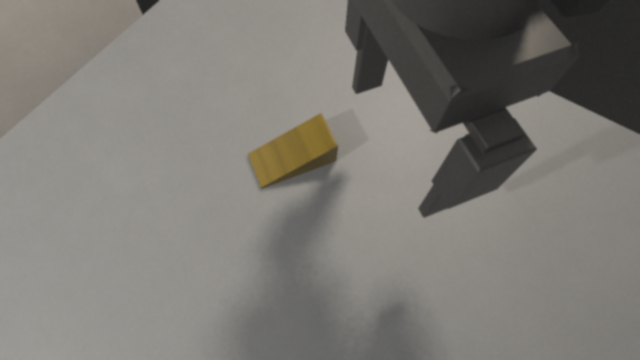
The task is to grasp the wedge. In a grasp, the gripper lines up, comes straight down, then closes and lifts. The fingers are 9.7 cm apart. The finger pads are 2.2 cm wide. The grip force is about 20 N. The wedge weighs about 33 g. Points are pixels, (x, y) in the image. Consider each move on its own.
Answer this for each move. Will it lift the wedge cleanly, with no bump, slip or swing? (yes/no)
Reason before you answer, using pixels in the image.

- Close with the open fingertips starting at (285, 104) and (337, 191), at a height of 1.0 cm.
Way in: clear.
The fingers overlap it by 1.6 cm from their tips.
Width at the pads: 3.6 cm
Once gripped, the pads press on it head-on.
Weight: about 33 g
Center of mass: (301, 149), 0.9 cm horizontally from the middle of where it's gripped
The pads can hold that.
Answer: yes

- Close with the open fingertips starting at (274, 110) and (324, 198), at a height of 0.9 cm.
Way in: clear.
The fingers overlap it by 1.2 cm from their tips.
Width at the pads: 3.5 cm
Once gripped, the pads press on it head-on.
Weight: about 33 g
Center of mass: (301, 149), 0.4 cm horizontally from the middle of where it's gripped
The pads can hold that.
Answer: yes

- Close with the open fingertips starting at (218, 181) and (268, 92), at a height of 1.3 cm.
Way in: clear.
Between the pads: nothing. They close 0.8 cm short of it.
Answer: no

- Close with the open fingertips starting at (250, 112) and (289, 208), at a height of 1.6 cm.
Way in: clear.
Between the pads: nothing. They close 0.4 cm short of it.
Answer: no

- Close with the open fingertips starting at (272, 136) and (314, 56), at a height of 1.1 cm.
Way in: a finger hits the wedge at (281, 141).
Answer: no

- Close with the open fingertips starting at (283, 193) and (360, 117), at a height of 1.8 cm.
Way in: clear.
The fingers overlap it by 0.8 cm from their tips.
They meet a corner or a slope.
That's too steep for friction to hold.
Answer: no
